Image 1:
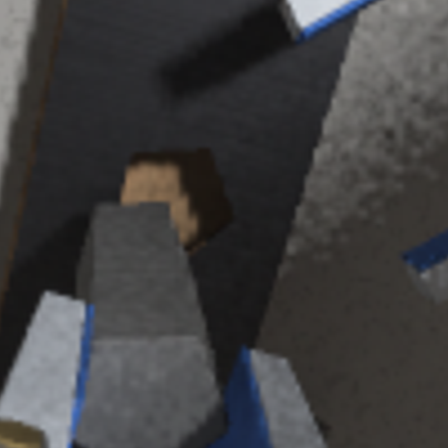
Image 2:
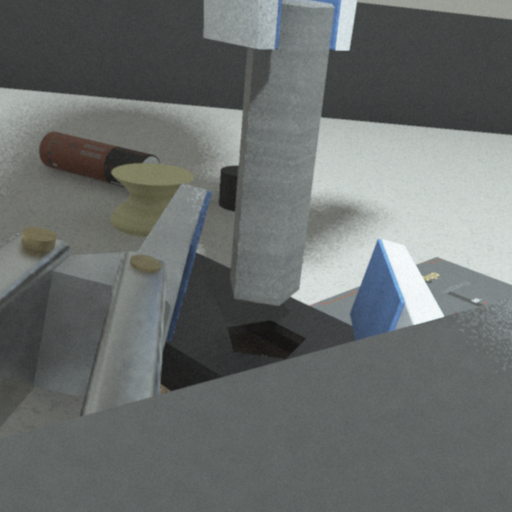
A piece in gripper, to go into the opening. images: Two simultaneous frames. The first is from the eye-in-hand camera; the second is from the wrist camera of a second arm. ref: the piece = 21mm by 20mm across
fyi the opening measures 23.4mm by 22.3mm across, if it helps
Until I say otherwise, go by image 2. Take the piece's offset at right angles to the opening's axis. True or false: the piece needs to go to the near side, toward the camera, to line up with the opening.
True

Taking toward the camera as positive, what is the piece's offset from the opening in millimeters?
-9.9 mm

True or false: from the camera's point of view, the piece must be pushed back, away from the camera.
False

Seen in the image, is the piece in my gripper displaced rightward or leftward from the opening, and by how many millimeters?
Leftward, 2.0 mm

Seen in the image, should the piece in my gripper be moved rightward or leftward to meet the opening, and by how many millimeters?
Rightward, 2.0 mm

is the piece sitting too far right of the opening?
no

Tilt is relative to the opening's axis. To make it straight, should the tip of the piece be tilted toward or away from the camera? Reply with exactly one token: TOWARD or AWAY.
TOWARD
